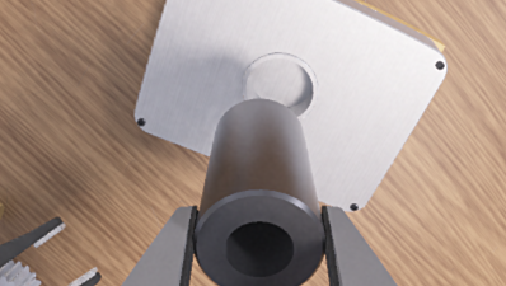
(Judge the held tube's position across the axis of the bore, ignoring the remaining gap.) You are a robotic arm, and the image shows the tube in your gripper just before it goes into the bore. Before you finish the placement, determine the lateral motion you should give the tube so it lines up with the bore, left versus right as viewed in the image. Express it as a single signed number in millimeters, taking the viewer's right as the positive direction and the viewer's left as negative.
+2.3 mm

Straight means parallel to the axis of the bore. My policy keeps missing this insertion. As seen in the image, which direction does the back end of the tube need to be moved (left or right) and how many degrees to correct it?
Left, 6 degrees

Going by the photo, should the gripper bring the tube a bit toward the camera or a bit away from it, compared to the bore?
A bit away from the camera, 7.8 mm.

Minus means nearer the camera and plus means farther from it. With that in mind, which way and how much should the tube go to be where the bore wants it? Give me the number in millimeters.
+7.8 mm

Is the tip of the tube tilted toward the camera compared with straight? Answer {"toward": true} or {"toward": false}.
{"toward": false}
